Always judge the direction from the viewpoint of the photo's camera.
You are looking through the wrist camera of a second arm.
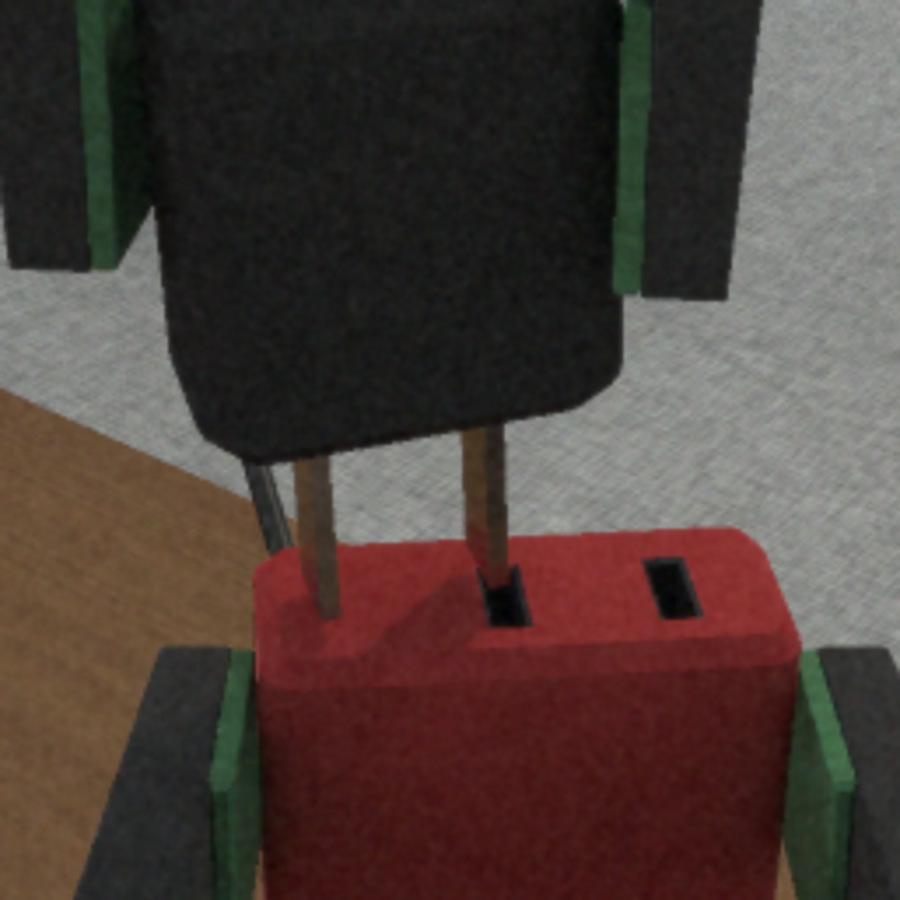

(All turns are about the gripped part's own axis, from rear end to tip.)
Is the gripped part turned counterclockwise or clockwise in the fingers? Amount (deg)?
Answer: Counterclockwise, 22°
